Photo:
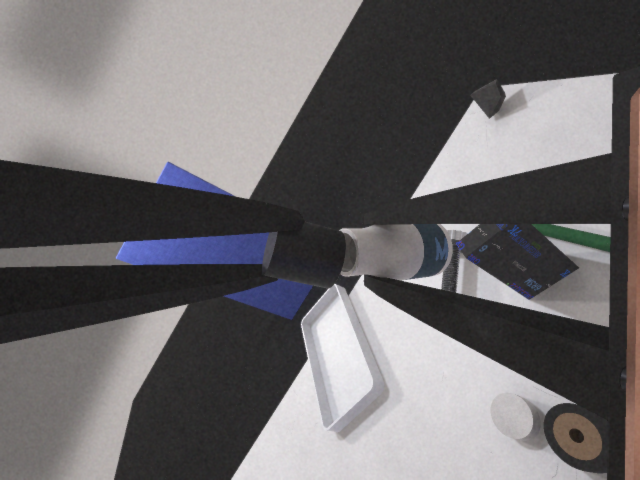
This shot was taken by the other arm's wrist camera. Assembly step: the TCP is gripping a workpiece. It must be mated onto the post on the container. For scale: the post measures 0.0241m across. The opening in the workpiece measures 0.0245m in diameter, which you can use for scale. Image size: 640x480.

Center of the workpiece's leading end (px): (333,259)
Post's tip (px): (343,252)
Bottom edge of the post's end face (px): (345,275)
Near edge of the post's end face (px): (358,251)
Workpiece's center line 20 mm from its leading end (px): (293,249)
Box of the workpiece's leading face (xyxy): [322, 231, 346, 288]
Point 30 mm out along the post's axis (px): (290,255)
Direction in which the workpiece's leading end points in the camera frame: [0.93, 0.24, 0.28]
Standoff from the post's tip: 9 mm
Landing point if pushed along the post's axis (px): (347,258)

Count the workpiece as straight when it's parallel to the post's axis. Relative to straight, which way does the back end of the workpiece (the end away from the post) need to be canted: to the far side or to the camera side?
Camera side

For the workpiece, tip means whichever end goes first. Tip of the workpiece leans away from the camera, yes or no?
No

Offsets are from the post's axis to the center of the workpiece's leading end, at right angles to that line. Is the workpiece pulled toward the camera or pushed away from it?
pulled

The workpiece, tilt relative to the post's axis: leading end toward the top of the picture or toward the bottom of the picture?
Down

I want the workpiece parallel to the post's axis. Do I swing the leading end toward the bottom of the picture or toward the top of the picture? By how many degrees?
16 degrees up
